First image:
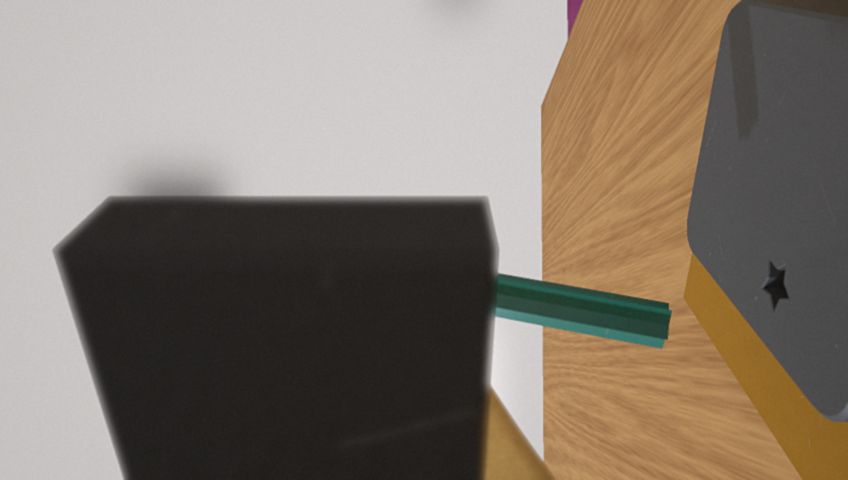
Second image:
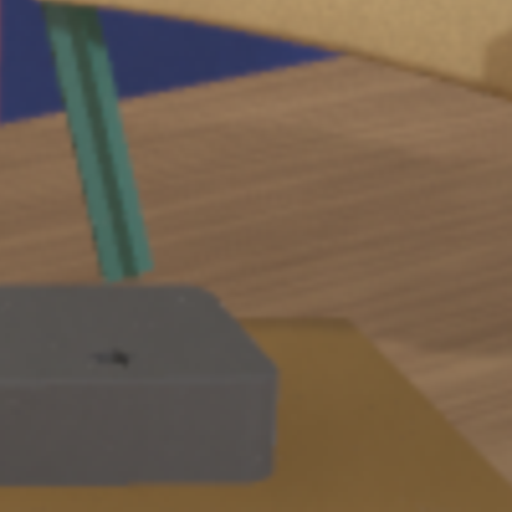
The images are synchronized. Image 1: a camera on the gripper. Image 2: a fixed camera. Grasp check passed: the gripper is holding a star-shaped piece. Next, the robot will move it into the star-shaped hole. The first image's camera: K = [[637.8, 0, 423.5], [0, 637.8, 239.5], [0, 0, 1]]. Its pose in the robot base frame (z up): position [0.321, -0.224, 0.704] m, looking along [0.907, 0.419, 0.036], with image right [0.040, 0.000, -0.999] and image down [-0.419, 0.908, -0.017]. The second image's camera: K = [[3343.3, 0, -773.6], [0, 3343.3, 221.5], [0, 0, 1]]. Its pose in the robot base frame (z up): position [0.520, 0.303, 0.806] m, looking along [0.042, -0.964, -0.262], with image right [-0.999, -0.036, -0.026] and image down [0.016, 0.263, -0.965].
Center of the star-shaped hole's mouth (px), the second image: (113, 357)
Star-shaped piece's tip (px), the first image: (666, 325)
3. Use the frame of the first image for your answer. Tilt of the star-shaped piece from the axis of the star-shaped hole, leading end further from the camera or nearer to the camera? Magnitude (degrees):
Nearer, 10 deg
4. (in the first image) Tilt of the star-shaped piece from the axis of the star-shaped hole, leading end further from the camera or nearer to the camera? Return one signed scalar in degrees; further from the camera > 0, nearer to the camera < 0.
-10
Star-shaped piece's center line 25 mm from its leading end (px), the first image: (514, 297)
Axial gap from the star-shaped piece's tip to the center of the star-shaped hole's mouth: 15.1 mm
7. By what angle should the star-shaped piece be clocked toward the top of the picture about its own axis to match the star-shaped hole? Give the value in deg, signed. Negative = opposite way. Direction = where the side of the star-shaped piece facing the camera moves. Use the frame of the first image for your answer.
3
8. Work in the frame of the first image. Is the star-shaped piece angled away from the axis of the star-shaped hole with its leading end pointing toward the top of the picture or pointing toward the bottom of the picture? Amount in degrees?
Down, 9 deg
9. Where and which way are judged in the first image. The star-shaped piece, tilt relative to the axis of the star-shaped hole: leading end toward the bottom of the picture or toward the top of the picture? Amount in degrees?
Down, 9 deg
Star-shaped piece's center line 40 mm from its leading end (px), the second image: (68, 10)
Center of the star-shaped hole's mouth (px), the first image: (775, 284)
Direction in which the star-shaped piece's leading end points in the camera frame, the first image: [0.96, 0.16, -0.23]
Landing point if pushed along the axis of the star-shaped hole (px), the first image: (761, 327)
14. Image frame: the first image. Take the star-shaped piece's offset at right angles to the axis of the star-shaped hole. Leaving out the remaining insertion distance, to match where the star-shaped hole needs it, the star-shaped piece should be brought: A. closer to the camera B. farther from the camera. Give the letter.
A
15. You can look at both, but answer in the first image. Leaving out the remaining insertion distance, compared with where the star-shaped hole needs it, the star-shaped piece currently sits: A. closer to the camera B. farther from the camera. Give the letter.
B
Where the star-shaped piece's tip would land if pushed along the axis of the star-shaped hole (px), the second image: (121, 374)
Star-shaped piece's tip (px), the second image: (126, 274)
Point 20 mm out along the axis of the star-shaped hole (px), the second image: (119, 227)
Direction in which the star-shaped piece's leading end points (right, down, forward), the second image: [0.26, 0.95, 0.19]
